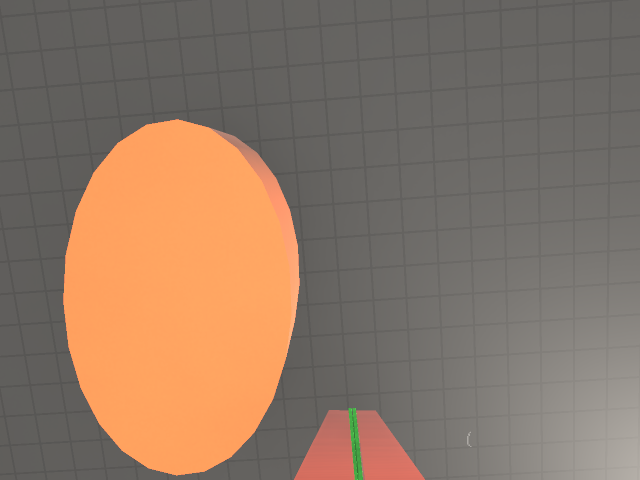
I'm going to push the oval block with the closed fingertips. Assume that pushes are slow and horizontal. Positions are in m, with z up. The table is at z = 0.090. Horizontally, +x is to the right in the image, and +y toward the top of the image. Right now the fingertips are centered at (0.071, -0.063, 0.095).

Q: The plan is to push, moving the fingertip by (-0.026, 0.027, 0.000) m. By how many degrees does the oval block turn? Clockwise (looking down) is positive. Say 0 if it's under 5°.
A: 0

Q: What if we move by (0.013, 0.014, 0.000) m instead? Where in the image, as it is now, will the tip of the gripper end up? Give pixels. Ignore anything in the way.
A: (399, 376)

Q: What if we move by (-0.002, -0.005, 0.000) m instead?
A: (343, 440)

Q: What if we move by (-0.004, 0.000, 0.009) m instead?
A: (339, 440)
